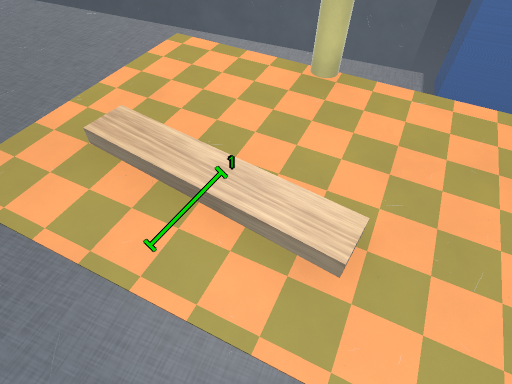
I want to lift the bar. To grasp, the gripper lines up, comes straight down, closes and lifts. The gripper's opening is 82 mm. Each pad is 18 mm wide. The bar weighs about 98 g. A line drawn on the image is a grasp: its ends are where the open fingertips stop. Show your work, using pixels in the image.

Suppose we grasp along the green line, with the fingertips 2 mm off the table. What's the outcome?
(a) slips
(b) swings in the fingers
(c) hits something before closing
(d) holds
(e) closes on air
Open fingertips: (150, 245) and (221, 172)
Way in: a finger hits the bar at (210, 153).
Answer: c
